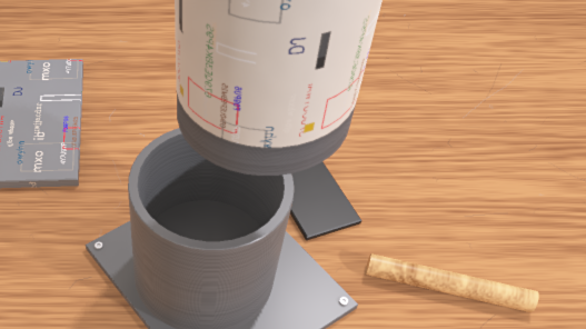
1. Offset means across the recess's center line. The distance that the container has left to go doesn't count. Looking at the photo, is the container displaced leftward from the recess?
No
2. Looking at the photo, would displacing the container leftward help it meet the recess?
Yes
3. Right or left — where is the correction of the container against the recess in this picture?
Left
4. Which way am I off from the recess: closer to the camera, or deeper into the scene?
Closer to the camera.
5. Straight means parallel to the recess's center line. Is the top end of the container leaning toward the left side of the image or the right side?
Left side
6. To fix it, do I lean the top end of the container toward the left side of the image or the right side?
Right side
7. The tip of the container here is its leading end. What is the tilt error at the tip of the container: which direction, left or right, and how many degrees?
Right, 1.6°
